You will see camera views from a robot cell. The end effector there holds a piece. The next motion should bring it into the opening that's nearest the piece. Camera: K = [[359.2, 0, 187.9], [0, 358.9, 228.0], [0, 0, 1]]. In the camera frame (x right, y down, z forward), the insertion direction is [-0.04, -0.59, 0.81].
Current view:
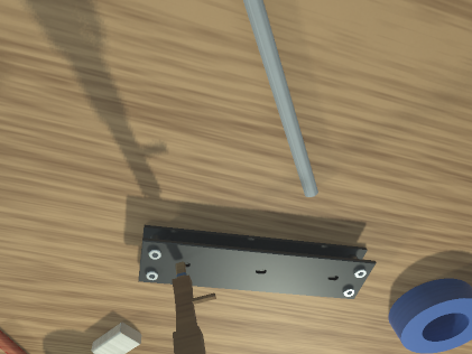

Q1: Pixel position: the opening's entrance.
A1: (184, 264)
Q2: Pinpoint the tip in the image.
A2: (180, 263)
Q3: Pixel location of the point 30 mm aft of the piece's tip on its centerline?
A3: (187, 328)
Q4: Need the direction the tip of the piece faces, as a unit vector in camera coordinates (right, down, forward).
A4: [-0.10, -0.67, 0.74]
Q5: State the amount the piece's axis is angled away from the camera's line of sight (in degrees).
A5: 48.0°
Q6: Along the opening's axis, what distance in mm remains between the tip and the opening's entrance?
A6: 1.5 mm
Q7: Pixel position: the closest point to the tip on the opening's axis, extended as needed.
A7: (184, 266)
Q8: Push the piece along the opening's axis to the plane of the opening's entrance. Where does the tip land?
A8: (180, 261)
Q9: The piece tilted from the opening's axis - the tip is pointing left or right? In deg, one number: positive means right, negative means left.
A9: -3.2
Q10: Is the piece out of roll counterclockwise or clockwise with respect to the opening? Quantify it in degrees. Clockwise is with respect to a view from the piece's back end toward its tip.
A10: Hard to tell from this view: probably between 4.0° counterclockwise and 40.0° counterclockwise. A closer look or another angle would help.
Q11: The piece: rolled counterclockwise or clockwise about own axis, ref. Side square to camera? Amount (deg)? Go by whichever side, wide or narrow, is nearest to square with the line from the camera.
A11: Unclear from this view: somewhere between 12.0° clockwise and 24.0° counterclockwise. A closer look or another angle would help.
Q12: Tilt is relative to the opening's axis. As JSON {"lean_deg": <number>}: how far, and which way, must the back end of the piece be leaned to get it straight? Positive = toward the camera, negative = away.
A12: {"lean_deg": 6.1}
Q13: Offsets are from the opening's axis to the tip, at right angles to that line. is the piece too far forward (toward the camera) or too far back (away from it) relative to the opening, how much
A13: too far forward, 1.8 mm
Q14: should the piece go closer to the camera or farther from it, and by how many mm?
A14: farther from the camera, 1.8 mm
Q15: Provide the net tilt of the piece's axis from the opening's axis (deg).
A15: 6.9°
